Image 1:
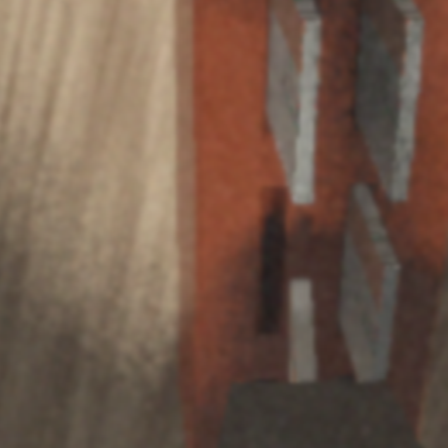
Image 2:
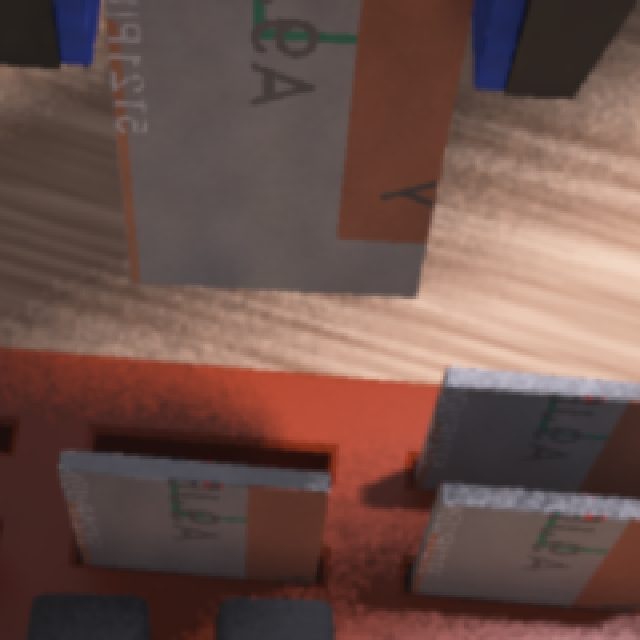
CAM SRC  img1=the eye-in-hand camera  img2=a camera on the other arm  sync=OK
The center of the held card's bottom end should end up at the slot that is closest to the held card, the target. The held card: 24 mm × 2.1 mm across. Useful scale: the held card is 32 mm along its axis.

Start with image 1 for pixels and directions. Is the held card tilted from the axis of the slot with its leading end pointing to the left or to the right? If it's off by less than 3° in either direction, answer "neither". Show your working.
Leading end at [298, 360]
10 mm back along its center line: [301, 413]
If it were straight, that would be at [311, 413]
The difference has a component of 10.5 px to the left
At about 8.6 px/mm, that's 10.5 / 8.6 = 1.2 mm
Its tail end leans asin(1.2 / 10) = 7° that way, so its leading end points to the right
So: right

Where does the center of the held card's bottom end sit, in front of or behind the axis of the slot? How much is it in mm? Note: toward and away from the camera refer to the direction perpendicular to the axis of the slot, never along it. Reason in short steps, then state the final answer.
Image 1: leading end at [298, 360], slot at [273, 266]
Image 2: leading end at [274, 283], slot at [211, 453]
Let g be the gap along the axis, d the offset away from image 1's camera, and s the offset to the right in image 1
s ≈ 0.2 mm
In image 1 it looks 11.9 mm out along the axis: 0.57 g + 0.82 d = 11.9
In image 2 it looks 5.7 mm across the axis (right is positive): -0.99 d + 0.12 s = 5.7
Solving: g = 29.1 mm, d = -5.7 mm
So: in front, 5.7 mm

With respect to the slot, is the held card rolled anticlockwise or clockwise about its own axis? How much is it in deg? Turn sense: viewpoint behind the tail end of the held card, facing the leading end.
anticlockwise, 2°
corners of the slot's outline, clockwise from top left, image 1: [265, 190], [288, 189], [281, 336], [259, 337]
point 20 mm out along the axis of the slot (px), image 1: [295, 350]
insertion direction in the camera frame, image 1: [-0.08, -0.68, 0.73]
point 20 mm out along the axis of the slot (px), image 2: [208, 349]
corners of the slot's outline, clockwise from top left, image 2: [94, 429], [331, 449], [329, 477], [90, 457]
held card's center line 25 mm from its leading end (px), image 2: [286, 22]
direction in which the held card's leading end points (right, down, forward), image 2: [-0.03, 0.45, 0.89]
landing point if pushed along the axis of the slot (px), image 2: [265, 447]
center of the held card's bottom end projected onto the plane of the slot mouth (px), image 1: [266, 233]
